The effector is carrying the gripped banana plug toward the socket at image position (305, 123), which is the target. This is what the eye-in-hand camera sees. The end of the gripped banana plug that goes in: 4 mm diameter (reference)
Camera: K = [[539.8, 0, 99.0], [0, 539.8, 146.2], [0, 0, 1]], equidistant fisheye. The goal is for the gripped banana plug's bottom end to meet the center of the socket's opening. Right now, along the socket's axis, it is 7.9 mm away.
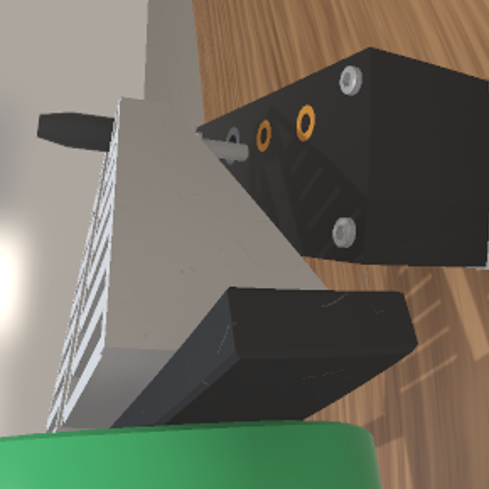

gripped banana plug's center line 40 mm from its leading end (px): x=80, y=131

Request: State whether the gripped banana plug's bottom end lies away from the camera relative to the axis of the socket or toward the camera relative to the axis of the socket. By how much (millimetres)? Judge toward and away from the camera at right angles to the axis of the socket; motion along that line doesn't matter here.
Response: away, 12.2 mm

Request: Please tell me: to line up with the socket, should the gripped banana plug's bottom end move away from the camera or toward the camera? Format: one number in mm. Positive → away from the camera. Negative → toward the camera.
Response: -12.2
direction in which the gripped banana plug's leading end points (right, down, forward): [0.98, 0.13, 0.13]
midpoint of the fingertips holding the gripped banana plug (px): x=137, y=124
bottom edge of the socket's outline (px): x=304, y=133
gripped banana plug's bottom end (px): x=247, y=153

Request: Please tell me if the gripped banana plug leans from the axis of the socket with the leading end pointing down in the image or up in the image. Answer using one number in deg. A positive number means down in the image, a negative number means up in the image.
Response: 0

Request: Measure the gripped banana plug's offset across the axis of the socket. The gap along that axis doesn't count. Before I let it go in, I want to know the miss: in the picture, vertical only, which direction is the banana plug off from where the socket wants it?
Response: Down
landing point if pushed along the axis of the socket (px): x=276, y=157
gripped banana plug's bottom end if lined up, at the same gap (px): x=274, y=118
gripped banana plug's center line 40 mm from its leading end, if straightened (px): x=80, y=131
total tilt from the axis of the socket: 0 deg
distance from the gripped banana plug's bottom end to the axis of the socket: 15.0 mm
